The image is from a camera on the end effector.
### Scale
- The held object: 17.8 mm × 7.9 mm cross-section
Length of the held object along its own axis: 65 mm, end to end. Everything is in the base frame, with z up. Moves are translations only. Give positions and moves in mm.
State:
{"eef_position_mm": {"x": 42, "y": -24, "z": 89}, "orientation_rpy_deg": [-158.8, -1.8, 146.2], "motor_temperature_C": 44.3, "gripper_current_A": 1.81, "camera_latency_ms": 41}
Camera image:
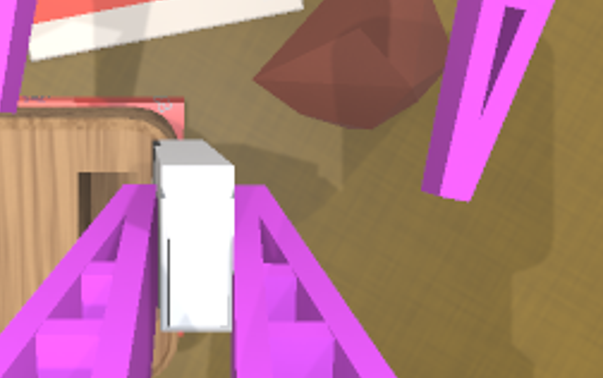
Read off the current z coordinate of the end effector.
89 mm
